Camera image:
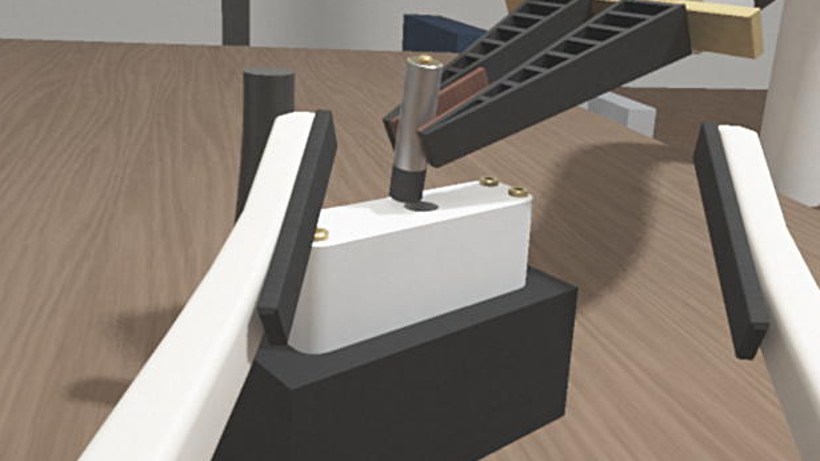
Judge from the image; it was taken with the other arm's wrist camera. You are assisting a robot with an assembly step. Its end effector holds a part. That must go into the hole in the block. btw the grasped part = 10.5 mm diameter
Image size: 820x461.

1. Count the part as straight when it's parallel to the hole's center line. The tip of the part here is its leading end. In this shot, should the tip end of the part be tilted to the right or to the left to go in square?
It should be tilted to the right.

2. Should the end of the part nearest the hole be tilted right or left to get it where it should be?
right

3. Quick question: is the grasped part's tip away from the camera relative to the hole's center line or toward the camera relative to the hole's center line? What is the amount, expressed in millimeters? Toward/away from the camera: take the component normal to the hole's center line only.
1.5 mm away

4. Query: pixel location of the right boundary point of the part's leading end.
x=421, y=198

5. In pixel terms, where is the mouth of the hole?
x=421, y=206

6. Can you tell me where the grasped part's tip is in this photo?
x=405, y=196

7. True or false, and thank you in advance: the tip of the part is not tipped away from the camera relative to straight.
False

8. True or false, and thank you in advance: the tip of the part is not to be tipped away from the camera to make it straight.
True

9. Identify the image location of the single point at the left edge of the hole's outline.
x=403, y=205

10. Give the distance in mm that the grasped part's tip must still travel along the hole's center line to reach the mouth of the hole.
2.5 mm

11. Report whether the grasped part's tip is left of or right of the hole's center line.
left

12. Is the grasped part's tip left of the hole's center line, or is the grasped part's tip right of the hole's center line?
left

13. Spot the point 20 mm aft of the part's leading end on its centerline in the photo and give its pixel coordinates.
x=414, y=137

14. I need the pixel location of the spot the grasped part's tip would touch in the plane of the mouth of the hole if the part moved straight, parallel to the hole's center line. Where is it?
x=405, y=204

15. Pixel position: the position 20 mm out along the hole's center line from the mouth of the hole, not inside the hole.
x=424, y=144

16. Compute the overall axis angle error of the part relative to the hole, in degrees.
9
